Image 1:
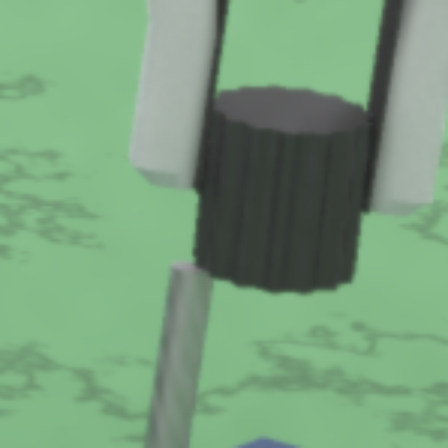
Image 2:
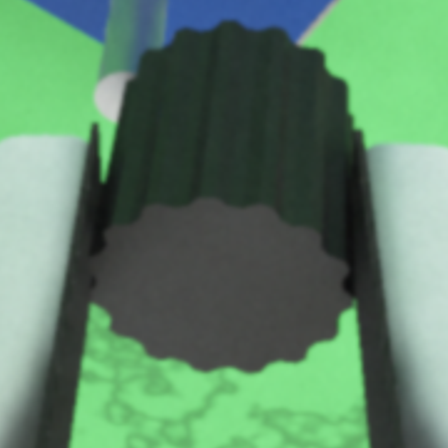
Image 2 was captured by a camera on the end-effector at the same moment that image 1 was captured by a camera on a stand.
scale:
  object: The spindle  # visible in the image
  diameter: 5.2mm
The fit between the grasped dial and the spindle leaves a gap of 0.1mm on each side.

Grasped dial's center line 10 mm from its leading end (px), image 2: [227, 201]
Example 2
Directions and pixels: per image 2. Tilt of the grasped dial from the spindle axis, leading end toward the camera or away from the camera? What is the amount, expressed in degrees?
6 deg toward
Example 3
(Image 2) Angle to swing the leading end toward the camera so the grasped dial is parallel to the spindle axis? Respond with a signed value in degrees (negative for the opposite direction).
-6
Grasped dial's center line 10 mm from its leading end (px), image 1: [282, 183]
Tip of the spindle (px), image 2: [126, 98]
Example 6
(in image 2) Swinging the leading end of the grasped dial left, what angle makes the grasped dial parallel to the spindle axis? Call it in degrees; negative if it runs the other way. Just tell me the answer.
3
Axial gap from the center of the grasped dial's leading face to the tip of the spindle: 1.3 mm
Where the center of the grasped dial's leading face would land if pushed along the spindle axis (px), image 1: [272, 277]
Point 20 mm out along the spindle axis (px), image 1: [219, 96]
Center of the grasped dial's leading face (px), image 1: [273, 266]
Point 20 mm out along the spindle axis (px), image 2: [102, 265]
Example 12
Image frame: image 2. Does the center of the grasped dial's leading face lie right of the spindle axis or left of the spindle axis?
Right
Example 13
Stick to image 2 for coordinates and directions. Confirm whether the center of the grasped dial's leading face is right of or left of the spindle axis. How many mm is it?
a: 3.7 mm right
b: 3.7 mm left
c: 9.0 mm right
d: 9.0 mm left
c
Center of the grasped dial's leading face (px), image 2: [237, 112]
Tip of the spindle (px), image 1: [193, 267]
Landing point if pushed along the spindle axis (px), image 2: [237, 102]
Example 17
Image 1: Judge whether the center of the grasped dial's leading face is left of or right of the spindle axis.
Right
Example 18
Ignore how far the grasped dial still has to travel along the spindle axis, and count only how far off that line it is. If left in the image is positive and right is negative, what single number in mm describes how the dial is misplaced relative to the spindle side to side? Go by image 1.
-9.0 mm
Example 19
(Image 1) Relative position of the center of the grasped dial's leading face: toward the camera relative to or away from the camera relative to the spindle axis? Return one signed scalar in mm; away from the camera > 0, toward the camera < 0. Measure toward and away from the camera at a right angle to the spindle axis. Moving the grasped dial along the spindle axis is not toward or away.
1.2
